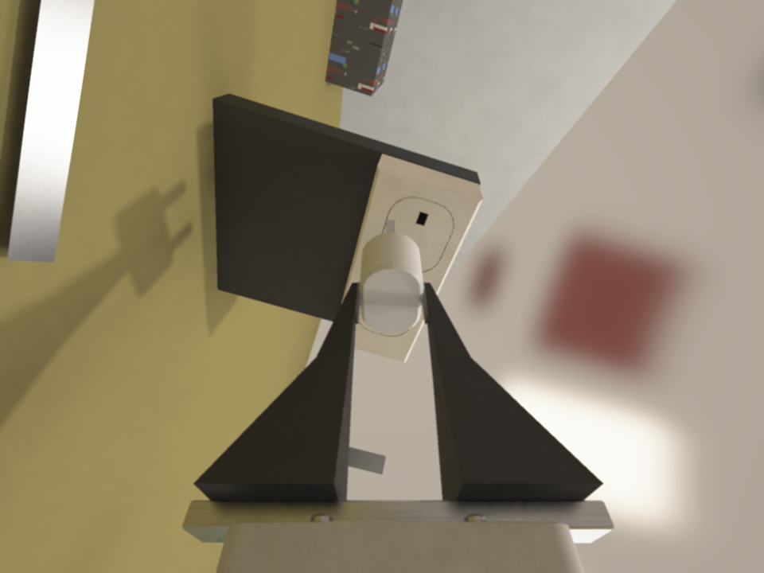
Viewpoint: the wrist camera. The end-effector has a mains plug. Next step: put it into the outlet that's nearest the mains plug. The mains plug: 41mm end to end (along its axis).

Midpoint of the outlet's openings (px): (415, 237)
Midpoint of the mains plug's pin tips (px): (389, 244)
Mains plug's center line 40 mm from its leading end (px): (391, 301)
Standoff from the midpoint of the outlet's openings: 10.5 mm
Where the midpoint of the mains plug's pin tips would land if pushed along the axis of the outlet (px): (391, 234)
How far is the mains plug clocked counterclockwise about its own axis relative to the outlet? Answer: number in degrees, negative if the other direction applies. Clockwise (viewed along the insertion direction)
+15
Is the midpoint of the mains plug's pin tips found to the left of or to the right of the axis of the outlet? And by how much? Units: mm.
Left, 12.2 mm
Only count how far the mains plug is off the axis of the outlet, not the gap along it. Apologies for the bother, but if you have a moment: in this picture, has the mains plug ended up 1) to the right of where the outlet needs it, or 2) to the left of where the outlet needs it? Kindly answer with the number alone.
2
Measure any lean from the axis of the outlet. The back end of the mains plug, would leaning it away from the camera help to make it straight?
No
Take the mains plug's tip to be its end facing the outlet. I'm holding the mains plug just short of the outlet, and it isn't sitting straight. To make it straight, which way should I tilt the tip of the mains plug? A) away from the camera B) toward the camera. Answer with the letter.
A
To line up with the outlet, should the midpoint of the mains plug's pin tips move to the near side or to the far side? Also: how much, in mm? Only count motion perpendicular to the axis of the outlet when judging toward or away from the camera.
Far side, 0.1 mm
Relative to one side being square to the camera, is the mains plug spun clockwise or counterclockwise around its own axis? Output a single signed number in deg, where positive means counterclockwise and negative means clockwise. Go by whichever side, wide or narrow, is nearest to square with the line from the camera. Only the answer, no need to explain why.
-2
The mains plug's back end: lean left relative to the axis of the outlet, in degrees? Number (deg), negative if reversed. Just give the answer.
-7
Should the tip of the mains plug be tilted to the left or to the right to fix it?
The tip should be tilted to the right.
